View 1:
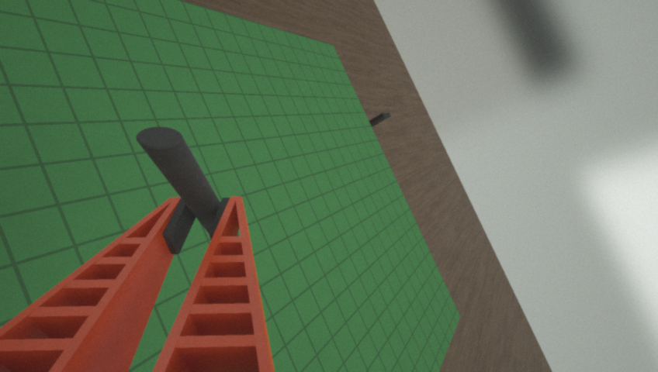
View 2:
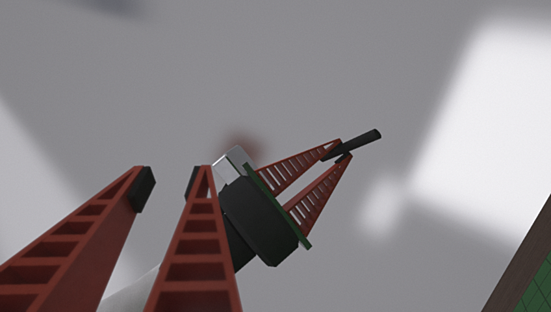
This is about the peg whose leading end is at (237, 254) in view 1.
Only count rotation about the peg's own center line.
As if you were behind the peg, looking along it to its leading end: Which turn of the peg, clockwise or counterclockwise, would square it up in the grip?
counterclockwise
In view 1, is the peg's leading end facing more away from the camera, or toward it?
away
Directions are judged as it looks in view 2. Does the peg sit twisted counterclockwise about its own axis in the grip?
yes
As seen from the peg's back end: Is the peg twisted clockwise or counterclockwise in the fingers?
clockwise
